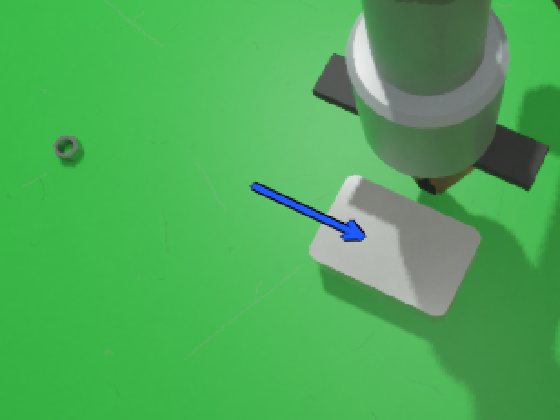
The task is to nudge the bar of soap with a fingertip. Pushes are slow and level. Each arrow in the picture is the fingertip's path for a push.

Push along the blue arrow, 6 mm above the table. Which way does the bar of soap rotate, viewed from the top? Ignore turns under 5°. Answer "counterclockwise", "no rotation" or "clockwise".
no rotation
